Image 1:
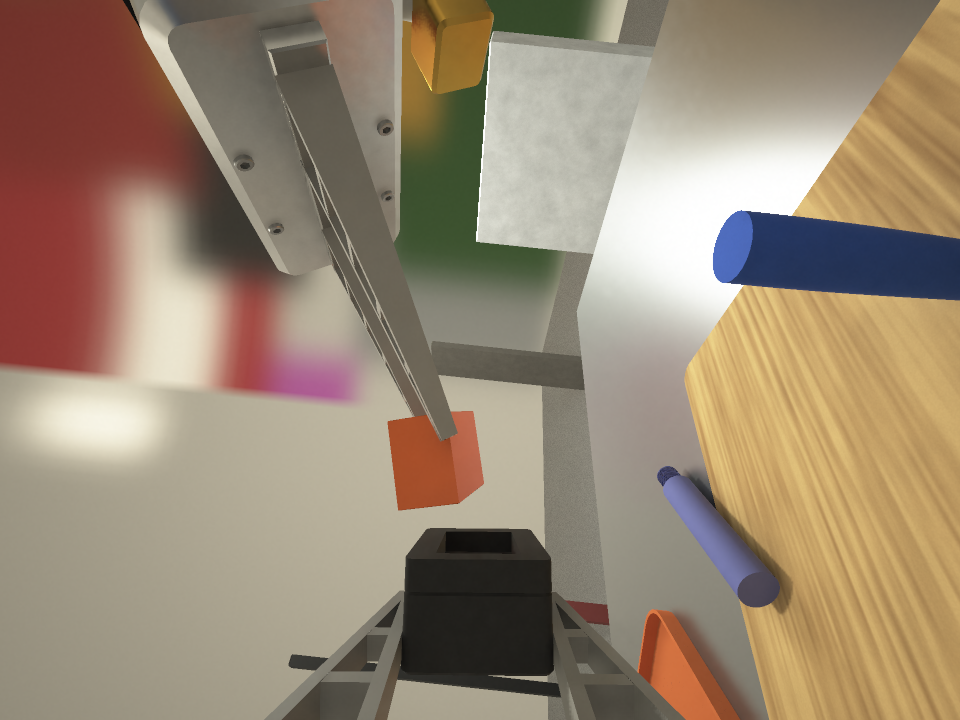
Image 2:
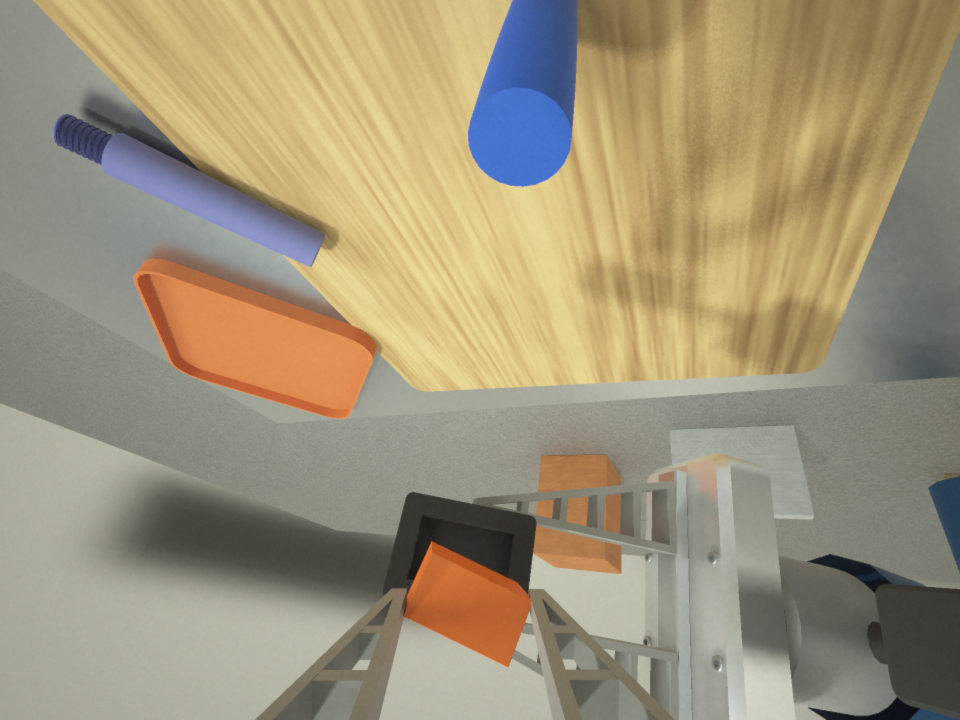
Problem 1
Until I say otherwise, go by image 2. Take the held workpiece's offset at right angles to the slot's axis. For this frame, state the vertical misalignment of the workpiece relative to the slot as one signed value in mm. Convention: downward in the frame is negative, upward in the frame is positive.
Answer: -9.7 mm
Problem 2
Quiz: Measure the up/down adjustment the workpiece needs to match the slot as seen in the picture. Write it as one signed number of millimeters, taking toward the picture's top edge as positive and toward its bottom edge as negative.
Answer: +9.7 mm
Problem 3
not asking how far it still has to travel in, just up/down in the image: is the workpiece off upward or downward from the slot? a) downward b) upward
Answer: a
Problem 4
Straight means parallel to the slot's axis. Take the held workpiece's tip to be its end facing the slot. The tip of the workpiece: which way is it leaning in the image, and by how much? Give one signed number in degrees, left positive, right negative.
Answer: 2.7°
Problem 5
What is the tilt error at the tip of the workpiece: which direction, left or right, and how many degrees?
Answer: Left, 2.7°
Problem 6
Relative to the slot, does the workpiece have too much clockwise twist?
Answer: Yes.
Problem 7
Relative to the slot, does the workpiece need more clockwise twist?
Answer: No.
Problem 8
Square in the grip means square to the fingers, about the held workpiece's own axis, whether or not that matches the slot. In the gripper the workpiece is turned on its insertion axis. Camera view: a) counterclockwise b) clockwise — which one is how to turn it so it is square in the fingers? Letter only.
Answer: a
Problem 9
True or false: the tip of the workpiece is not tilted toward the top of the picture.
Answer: False
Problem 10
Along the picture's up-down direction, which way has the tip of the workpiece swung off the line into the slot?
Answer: Upward
